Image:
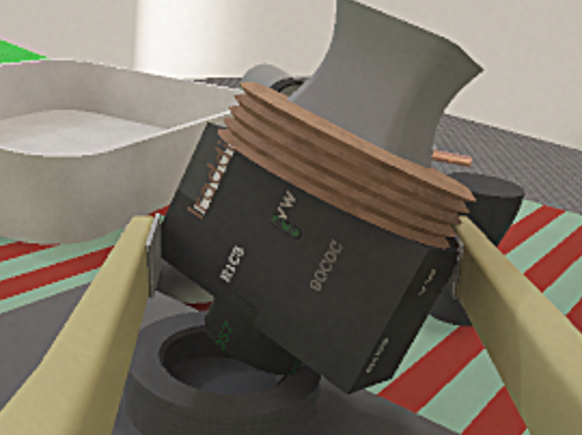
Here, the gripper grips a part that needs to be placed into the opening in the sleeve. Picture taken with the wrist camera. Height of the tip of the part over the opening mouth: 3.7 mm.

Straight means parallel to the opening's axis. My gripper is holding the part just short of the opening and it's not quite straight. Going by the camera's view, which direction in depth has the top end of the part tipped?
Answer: Away from the camera
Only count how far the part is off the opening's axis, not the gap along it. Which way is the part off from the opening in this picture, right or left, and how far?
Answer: Right, 5 mm
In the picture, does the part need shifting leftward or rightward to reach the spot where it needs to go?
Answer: It needs shifting leftward.
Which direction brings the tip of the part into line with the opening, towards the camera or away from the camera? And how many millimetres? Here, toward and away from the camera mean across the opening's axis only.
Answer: 1 mm away
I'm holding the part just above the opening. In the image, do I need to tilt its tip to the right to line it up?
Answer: Yes
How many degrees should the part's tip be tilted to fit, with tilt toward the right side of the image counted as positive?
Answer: 19°
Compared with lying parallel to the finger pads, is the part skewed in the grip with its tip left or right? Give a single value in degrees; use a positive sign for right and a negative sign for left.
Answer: -25
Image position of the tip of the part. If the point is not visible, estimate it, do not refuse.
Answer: (251, 344)
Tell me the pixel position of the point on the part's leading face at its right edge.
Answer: (298, 366)
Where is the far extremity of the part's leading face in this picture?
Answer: (251, 325)
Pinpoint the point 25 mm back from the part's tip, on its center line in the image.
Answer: (308, 233)
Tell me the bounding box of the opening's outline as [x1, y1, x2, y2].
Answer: [163, 326, 286, 391]
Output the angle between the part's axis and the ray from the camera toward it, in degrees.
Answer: 69
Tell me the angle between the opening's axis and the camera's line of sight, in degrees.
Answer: 59
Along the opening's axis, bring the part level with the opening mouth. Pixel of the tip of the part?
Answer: (249, 361)
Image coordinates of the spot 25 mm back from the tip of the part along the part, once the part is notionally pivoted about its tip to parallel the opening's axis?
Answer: (266, 226)
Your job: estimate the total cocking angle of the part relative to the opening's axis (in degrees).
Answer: 20
